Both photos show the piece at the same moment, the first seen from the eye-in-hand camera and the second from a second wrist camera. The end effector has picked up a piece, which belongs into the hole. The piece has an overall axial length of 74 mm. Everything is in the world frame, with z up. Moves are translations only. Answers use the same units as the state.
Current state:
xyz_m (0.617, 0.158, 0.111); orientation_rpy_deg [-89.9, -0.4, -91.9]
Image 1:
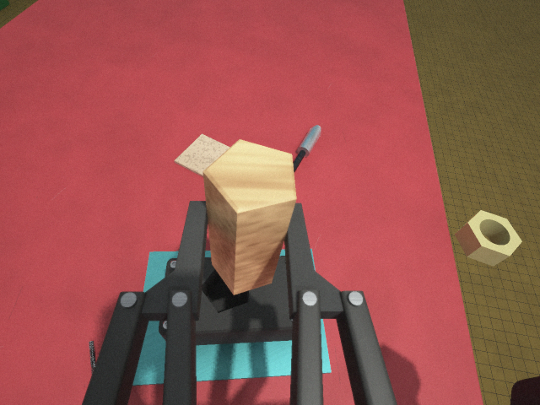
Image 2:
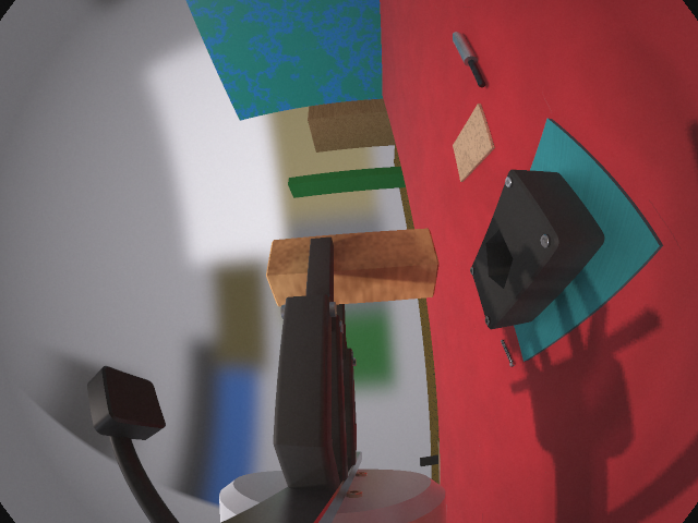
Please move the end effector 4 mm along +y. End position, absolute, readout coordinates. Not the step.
(0.617, 0.162, 0.111)
